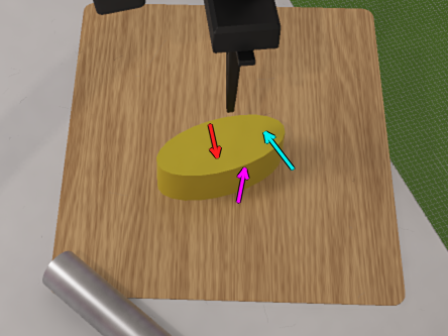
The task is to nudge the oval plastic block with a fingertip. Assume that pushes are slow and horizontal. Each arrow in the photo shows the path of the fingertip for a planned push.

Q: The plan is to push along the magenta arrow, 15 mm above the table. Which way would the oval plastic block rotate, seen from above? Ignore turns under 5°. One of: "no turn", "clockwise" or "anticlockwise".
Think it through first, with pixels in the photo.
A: The push goes from (238, 201) to (244, 169).
In the photo, it goes mostly up.
The center of mass is at (220, 157).
The push's line passes right of the center of mass.
Pushing up, right of the center of mass, turns it counterclockwise.
Answer: anticlockwise
